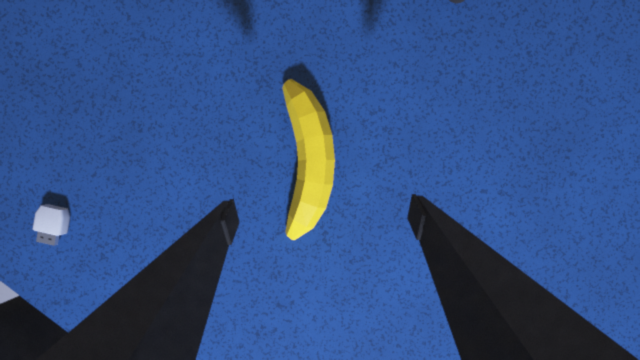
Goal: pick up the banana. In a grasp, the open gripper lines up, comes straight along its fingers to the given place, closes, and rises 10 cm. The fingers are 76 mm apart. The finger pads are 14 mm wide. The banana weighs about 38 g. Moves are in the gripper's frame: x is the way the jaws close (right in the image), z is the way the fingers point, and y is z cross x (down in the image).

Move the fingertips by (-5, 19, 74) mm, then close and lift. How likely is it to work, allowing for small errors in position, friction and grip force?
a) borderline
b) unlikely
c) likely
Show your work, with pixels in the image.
Open fingertips: (261, 165) and (367, 162)
Their height above the table: 12 mm
Way in: clear.
The fingers overlap it by 16 mm from their tips.
Width at the pads: 26 mm
Once gripped, the pads press on it about 10° from head-on.
Weight: about 38 g
Center of mass: (309, 160)
The pads can hold that.
Answer: c
